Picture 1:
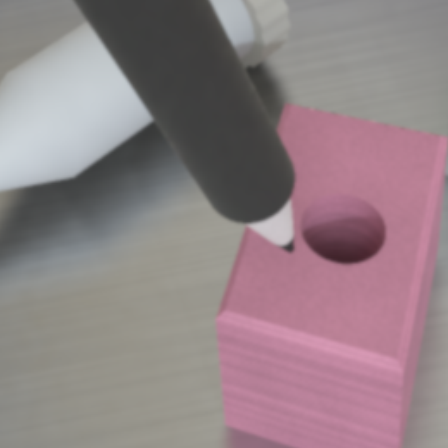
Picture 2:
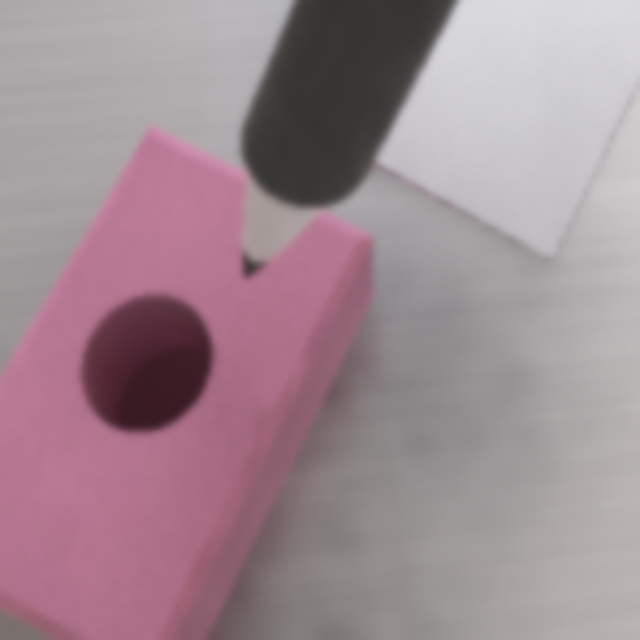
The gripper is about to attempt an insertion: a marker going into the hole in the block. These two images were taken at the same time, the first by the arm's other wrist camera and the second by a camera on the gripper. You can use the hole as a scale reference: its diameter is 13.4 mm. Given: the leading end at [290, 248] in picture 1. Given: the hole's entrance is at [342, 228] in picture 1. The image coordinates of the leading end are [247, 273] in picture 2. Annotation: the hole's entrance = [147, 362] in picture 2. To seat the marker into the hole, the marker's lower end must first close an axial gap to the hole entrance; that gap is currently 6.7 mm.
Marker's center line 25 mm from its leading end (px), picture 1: [252, 184]
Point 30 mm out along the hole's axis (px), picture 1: [344, 102]
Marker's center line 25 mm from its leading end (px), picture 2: [302, 154]
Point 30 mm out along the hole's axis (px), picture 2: [110, 302]
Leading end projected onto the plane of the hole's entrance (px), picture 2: [251, 286]
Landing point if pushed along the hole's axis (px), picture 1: [290, 274]
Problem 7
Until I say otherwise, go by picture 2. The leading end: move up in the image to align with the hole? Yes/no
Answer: No
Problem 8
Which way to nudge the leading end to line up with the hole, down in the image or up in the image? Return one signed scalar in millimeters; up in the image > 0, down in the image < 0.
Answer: -7.6
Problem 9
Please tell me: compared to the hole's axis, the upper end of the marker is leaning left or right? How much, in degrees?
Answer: 13.4° right
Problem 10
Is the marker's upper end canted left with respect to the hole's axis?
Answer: No
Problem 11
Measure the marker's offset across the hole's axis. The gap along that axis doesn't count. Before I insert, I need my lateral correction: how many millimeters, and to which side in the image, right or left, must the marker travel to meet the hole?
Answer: 9.6 mm, left
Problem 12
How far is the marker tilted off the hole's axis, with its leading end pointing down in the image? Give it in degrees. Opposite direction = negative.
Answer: 13.2
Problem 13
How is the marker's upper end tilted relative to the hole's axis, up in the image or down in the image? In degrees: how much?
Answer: 13.2° up
